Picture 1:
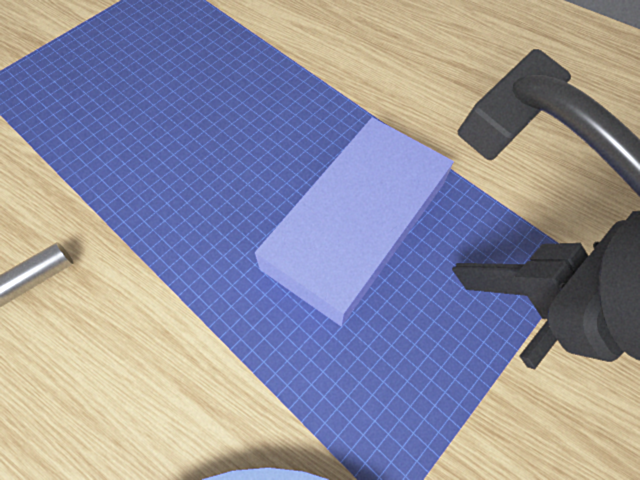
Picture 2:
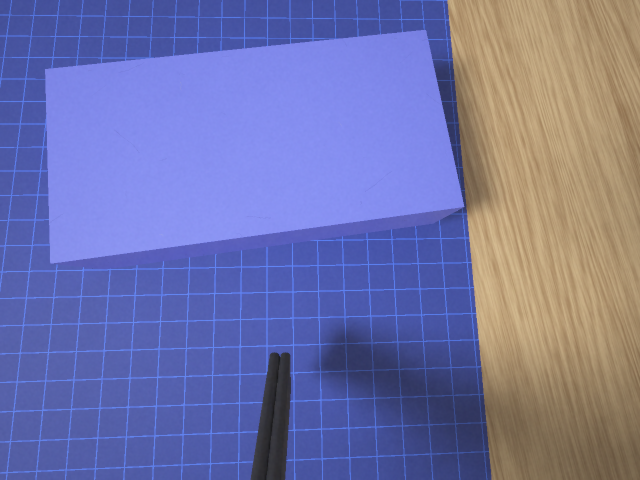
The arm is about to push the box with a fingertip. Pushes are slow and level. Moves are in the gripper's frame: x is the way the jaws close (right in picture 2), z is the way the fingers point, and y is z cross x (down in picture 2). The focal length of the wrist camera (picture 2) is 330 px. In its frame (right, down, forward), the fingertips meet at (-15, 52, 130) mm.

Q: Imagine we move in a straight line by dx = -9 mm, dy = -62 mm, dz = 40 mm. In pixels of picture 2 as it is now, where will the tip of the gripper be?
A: (263, 190)

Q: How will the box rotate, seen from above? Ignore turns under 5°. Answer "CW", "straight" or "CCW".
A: straight

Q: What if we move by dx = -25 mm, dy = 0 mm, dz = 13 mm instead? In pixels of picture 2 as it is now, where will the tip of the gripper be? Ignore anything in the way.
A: (223, 348)

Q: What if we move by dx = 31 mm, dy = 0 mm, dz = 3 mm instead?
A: (359, 367)
